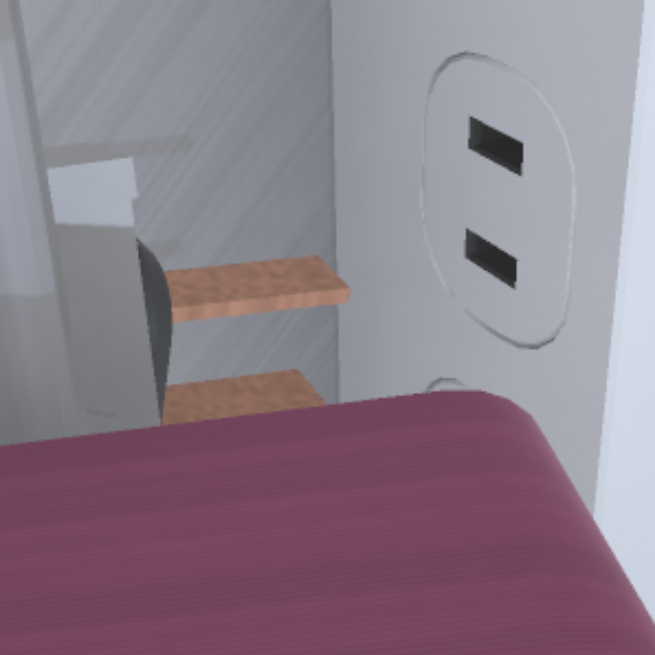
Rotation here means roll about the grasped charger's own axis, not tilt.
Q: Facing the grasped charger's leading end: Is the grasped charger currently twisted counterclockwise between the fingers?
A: Yes
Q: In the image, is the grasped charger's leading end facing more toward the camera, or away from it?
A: Away
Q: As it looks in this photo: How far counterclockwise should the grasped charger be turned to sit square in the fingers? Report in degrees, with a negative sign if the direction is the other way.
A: 7
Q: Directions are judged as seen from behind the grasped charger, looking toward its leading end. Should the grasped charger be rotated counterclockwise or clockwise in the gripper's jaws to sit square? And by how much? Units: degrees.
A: Counterclockwise, 7°
